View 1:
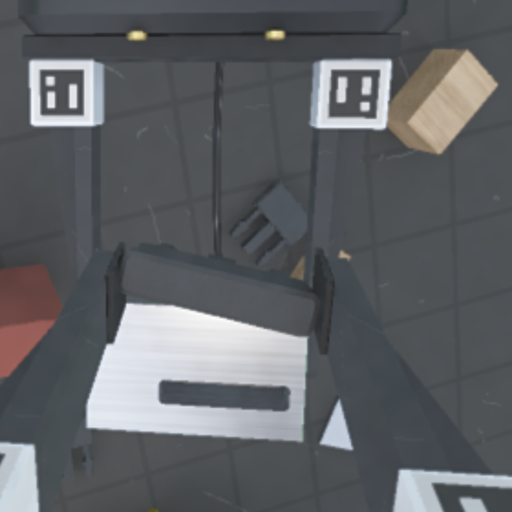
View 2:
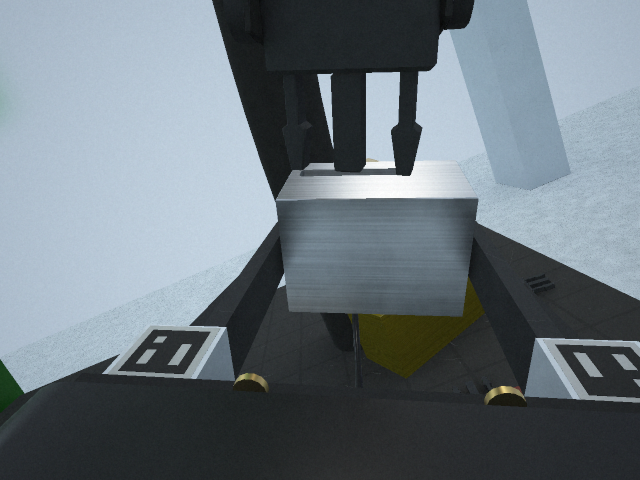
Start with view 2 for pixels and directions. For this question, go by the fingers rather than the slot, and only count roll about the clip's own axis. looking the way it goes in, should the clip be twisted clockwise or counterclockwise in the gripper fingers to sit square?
counterclockwise

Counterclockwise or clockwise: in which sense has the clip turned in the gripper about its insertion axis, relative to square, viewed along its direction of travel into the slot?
Clockwise

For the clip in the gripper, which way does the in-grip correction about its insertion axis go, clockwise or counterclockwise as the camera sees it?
counterclockwise

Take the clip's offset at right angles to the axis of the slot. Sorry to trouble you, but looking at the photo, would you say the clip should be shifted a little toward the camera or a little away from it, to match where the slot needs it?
away

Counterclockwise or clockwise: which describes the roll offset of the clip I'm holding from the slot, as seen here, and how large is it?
Clockwise, 12°.
